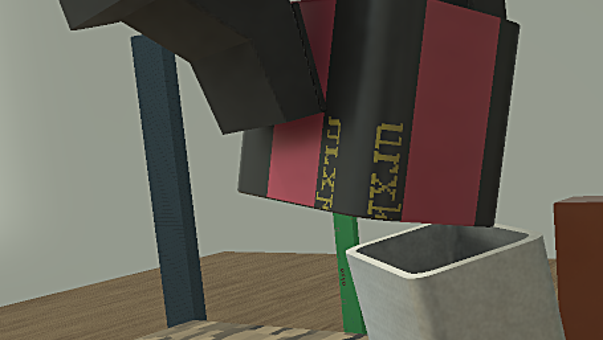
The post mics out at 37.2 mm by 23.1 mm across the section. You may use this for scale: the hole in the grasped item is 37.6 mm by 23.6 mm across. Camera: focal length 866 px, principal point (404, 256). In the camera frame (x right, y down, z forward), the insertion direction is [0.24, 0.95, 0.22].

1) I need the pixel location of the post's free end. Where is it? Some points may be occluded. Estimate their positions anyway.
(435, 243)
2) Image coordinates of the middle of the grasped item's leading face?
(360, 208)
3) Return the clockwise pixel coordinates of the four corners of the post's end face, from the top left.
(340, 250), (453, 214), (551, 234), (412, 281)
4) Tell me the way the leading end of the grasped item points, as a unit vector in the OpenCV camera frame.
[-0.12, 0.99, 0.11]
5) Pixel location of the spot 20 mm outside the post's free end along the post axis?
(406, 126)
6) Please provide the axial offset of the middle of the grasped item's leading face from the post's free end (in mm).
8.9
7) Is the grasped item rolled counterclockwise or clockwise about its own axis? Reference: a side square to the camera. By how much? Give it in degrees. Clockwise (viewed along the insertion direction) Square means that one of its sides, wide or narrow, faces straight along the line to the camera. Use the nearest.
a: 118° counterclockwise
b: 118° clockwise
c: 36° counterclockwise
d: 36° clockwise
c
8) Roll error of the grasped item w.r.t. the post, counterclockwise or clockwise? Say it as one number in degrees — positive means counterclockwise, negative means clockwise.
18
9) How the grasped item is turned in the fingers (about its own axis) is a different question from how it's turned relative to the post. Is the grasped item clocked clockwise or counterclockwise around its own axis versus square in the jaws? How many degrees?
1° clockwise
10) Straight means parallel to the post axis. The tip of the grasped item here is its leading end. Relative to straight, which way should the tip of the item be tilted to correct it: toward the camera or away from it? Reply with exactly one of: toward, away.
away
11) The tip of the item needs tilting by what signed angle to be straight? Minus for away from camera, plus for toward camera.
-6°
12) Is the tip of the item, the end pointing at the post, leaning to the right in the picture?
No
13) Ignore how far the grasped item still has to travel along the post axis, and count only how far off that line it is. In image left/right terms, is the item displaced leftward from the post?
Yes
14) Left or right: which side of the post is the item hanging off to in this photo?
left
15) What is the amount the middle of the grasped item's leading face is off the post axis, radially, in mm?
10.7
